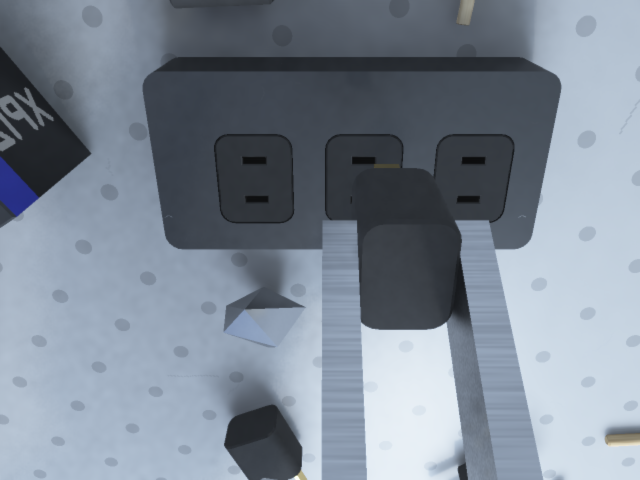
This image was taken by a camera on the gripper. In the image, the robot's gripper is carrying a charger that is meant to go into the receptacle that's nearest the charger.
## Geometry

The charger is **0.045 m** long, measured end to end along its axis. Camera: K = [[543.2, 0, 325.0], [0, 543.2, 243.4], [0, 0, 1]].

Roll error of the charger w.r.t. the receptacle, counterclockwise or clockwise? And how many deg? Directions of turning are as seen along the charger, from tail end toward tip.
0 deg
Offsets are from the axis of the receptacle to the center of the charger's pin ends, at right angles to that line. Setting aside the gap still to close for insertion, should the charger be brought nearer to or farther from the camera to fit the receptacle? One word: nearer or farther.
farther
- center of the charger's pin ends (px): [384, 189]
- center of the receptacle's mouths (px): [363, 180]
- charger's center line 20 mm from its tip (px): [393, 222]
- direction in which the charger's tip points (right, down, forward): [0.00, -0.47, 0.88]
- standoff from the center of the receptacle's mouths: 23.5 mm
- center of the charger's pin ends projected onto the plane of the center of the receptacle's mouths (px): [377, 159]
